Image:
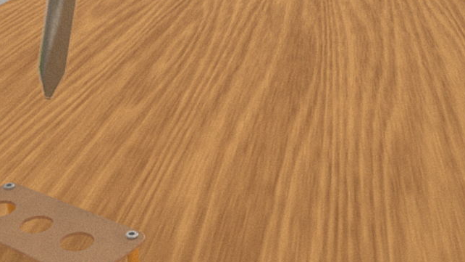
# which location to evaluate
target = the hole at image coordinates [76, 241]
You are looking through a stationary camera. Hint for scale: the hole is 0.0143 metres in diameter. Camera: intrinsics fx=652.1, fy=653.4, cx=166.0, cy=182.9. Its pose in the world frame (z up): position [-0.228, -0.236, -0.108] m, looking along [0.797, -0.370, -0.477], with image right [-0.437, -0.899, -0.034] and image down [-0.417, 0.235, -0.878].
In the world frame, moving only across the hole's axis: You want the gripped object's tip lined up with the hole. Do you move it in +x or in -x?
-x
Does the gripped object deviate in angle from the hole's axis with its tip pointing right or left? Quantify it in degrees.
15° left
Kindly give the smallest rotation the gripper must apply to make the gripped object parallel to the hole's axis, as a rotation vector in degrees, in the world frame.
[-17, -5, 0]
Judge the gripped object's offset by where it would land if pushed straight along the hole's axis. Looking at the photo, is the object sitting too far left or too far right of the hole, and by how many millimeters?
Too far left, 4.3 mm
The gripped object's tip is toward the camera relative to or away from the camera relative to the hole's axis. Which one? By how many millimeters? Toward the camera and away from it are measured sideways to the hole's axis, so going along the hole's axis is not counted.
7.6 mm away
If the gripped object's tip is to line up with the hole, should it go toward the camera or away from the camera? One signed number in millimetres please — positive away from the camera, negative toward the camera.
-7.6
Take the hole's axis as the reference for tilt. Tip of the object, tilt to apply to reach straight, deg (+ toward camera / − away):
-9°
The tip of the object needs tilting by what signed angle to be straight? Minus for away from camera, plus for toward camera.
-9°
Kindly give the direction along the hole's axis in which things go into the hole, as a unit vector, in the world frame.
[0.00, 0.00, -1.00]
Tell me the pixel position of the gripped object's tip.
x=47, y=98
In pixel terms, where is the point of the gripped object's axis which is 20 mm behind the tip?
x=55, y=45
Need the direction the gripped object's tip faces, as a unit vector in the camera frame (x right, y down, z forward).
[-0.19, 0.94, 0.28]
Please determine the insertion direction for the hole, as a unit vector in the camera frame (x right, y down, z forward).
[0.03, 0.88, 0.48]
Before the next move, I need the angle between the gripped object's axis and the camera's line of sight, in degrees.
79
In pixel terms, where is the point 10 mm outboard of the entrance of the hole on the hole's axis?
x=74, y=220
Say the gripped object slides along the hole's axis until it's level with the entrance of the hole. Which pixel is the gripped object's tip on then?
x=65, y=232
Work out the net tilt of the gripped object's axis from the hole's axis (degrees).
18
